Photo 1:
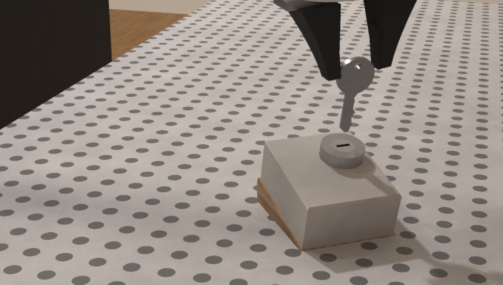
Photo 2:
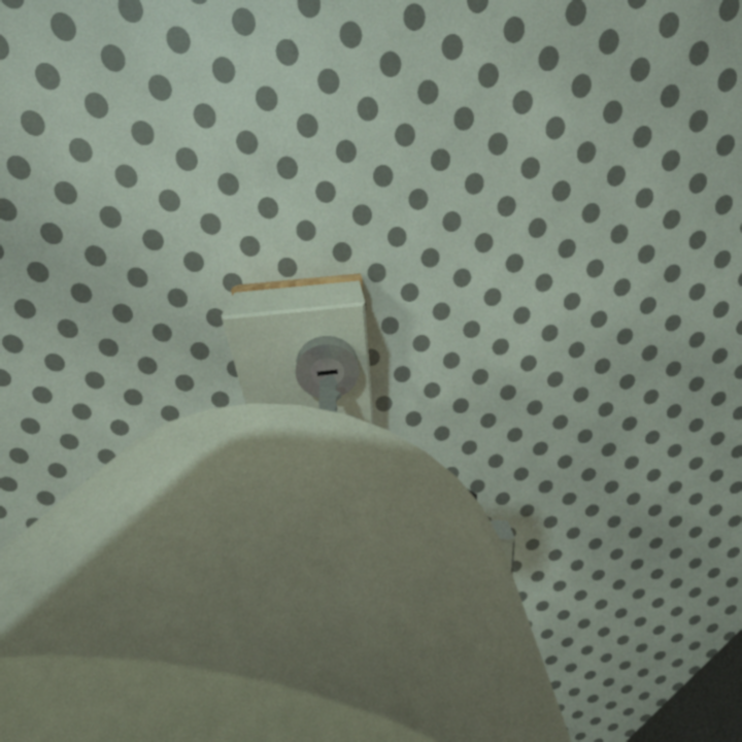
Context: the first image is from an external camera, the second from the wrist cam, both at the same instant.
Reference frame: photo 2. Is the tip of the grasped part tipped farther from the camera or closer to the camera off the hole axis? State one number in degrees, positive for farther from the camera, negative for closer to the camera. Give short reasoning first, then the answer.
Tip at (330, 377)
20 mm back along its center line: (331, 405)
If it were straight, that would be at (331, 405)
The difference has a component of 0.0 px farther from the camera
At about 2.16 px/mm, that's 0.0 / 2.16 = 0.0 mm
Its tail end leans asin(0.0 / 20) = 0° that way
So: 0
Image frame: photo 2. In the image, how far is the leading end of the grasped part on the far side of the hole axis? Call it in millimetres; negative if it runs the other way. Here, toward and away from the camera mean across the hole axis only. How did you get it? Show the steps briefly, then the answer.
Photo 2: tip at (330, 377), hole at (327, 372)
Photo 1: tip at (345, 131), hole at (343, 145)
Let g be the gap along the axis, d the offset away from photo 2's camera, and s the offset to the right in photo 2
s ≈ 1.2 mm
In photo 2 it looks 2.2 mm out along the axis: 0.51 g + 0.86 d - 0.01 s = 2.2
In photo 1 it looks 9.1 mm out along the axis: 0.84 g - 0.49 d + 0.22 s = 9.1
Solving: g = 8.9 mm, d = -2.7 mm
So: -2.7
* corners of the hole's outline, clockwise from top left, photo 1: (335, 145), (348, 143), (350, 145), (337, 147)
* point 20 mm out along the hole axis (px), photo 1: (347, 118)
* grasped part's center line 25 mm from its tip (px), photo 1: (351, 96)
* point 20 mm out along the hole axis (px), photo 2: (327, 398)
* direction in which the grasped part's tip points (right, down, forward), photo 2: [-0.10, -0.51, 0.85]
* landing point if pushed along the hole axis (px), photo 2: (330, 367)
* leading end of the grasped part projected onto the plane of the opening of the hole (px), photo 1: (343, 142)
